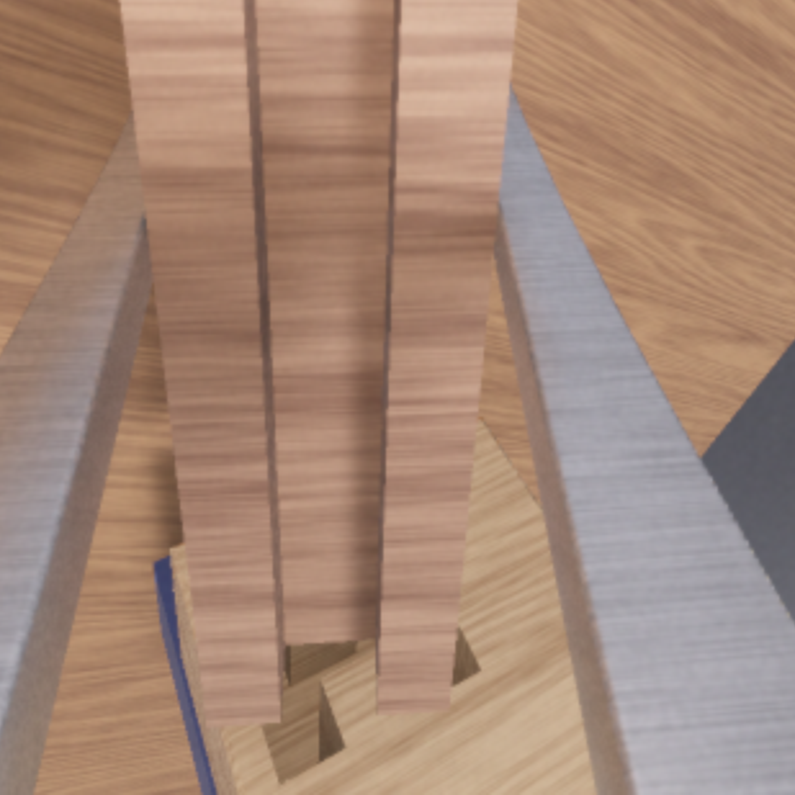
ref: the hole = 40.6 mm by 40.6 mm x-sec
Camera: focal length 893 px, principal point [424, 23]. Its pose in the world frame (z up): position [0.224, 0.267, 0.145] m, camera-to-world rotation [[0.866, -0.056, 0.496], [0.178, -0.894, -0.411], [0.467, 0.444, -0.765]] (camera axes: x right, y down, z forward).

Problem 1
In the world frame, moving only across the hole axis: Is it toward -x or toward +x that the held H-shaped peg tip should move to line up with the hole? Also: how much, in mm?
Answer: 3.6 mm +x
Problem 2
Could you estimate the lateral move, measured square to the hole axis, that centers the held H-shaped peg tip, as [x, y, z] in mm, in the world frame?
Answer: [3.6, 0.5, -2.3]
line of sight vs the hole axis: 28°
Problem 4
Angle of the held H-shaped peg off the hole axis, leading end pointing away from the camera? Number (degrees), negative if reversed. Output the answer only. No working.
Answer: -2
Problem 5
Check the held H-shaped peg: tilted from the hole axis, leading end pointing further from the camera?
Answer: no
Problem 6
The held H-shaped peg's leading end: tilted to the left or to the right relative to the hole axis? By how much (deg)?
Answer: 1° right
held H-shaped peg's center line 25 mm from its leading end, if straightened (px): [333, 513]
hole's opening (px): [342, 618]
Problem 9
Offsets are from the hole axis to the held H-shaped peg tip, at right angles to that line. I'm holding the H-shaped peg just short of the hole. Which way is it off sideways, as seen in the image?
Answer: Left.
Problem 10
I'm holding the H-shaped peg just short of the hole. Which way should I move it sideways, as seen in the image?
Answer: Right.
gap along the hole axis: 13.8 mm
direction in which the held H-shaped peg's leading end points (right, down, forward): [-0.04, 0.90, 0.44]
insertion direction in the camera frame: [-0.07, 0.88, 0.47]
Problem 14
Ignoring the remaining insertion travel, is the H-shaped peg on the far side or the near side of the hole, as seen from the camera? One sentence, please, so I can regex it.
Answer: It is on the near side.
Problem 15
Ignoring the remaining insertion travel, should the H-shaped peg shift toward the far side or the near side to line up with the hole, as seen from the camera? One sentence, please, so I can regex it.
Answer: It should shift toward the far side.
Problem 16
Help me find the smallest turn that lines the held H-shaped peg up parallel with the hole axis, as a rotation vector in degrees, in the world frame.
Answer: [2, 0, 0]
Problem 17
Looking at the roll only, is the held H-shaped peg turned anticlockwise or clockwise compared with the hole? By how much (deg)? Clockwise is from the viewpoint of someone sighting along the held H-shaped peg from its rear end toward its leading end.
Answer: 23° clockwise
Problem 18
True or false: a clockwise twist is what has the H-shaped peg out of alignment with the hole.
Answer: True
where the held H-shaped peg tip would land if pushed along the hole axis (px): [329, 637]
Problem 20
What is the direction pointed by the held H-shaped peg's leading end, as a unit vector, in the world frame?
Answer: [0.13, -0.99, 0.04]
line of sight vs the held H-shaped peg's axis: 31°
